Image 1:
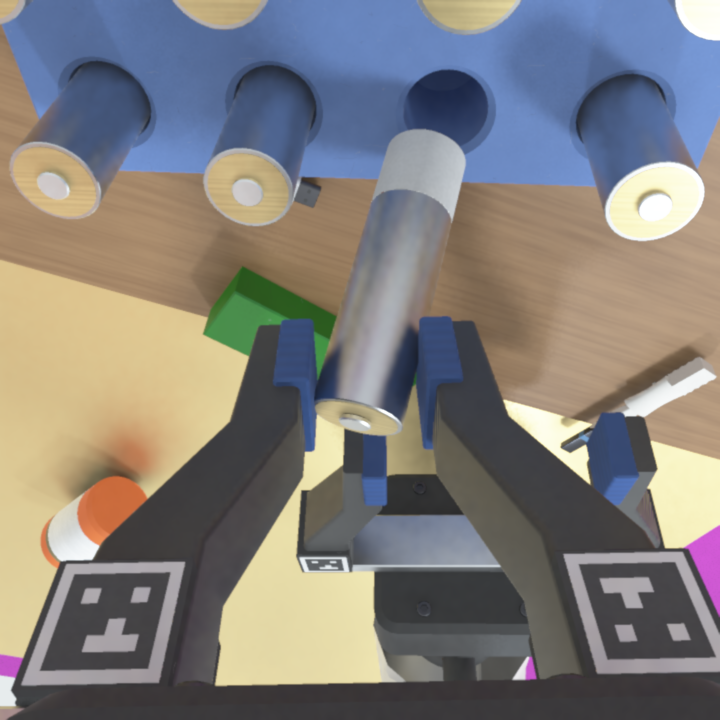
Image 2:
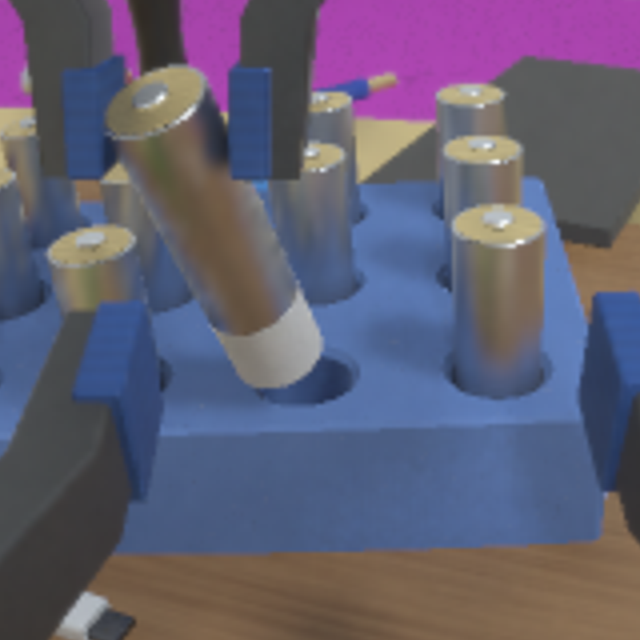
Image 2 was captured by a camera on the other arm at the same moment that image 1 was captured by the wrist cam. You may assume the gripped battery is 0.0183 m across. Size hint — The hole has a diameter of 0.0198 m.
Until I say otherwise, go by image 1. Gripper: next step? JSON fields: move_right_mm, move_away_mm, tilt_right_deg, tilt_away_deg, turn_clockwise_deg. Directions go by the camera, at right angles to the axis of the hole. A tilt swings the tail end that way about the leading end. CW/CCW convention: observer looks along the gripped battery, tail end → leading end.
{"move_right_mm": 4.5, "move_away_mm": -5.3, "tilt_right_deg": 12, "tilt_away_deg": -17, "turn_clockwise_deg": 0}
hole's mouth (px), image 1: [445, 114]
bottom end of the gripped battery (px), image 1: [426, 157]
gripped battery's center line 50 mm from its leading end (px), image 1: [374, 350]
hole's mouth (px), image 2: [305, 374]
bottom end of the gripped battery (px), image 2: [278, 353]
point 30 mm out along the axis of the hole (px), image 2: [290, 246]
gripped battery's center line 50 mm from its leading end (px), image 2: [186, 168]
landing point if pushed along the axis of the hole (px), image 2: [283, 390]
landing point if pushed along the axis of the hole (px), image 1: [426, 136]
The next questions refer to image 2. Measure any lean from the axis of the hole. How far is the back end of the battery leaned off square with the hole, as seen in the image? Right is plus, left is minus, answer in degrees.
-13.1°
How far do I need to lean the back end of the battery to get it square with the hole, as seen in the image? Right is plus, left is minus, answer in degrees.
13.1°
